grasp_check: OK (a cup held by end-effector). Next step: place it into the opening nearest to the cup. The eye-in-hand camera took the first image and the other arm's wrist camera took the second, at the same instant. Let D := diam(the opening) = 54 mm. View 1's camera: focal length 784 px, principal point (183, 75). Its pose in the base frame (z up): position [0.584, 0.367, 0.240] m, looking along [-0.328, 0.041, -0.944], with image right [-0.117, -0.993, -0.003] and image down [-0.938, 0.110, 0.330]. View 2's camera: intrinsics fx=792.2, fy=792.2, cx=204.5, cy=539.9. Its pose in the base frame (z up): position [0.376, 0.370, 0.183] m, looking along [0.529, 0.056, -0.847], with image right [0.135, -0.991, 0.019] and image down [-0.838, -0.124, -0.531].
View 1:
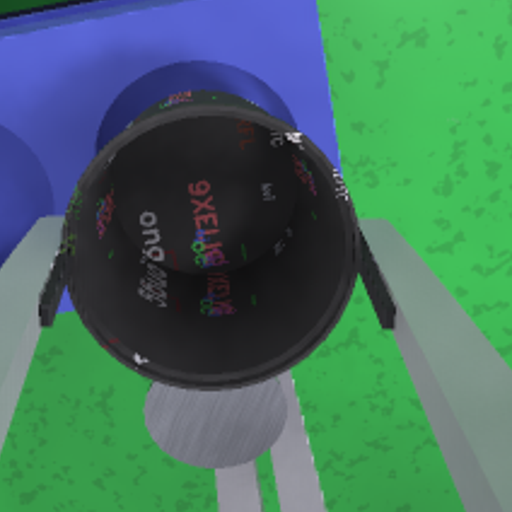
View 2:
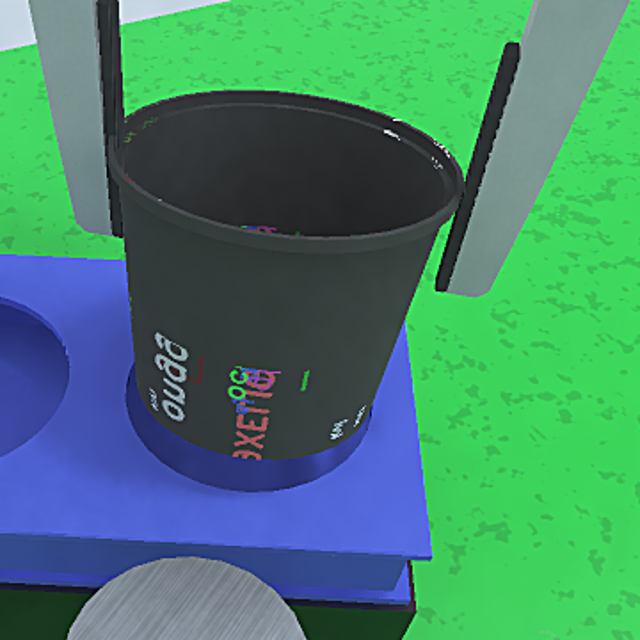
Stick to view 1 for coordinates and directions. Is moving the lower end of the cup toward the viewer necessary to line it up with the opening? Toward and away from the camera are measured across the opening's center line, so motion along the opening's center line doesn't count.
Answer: Yes
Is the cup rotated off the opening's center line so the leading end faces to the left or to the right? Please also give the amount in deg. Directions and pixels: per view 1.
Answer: 1° left
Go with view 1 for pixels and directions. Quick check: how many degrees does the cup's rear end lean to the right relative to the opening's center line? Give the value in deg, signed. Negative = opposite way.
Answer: +1
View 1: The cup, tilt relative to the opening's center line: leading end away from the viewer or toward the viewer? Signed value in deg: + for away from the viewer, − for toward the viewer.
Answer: +11
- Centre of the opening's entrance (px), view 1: (198, 158)
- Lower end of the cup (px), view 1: (204, 184)
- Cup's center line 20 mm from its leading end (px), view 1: (206, 210)
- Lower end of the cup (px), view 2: (254, 381)
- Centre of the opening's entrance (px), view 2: (248, 391)
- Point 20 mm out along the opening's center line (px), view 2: (255, 322)
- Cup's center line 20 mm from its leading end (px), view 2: (266, 294)
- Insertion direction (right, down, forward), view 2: [-0.02, 0.53, 0.85]
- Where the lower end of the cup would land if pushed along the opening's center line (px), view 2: (251, 405)
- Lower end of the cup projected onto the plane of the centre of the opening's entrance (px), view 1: (203, 171)
